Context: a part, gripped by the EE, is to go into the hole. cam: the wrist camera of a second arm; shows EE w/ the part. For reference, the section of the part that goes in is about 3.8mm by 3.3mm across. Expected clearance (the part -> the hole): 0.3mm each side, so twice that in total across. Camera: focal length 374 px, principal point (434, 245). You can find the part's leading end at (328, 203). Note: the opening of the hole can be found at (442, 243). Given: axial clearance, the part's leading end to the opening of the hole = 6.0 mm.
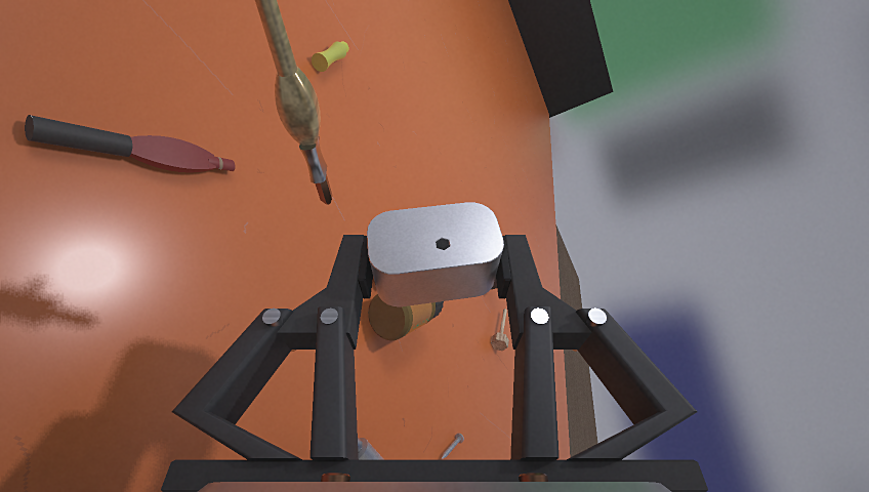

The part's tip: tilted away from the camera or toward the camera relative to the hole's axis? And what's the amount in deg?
Toward, 4.3°

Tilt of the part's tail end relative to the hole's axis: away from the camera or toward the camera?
Away

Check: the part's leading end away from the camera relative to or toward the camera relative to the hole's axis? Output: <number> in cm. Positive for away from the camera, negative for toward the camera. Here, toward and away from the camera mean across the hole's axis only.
+1.66

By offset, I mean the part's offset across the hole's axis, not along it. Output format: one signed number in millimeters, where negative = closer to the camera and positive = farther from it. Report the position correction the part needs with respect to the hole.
-16.6

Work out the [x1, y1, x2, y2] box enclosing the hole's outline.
[435, 237, 449, 249]

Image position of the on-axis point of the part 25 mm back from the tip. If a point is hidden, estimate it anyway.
(304, 127)

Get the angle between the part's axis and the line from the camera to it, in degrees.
48.5°

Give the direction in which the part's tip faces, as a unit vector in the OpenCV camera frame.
[0.01, 0.64, 0.77]

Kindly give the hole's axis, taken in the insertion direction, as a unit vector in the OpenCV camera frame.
[-0.01, 0.58, 0.81]

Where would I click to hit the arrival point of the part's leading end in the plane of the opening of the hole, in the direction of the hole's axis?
(332, 216)

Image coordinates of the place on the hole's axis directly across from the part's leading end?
(443, 231)
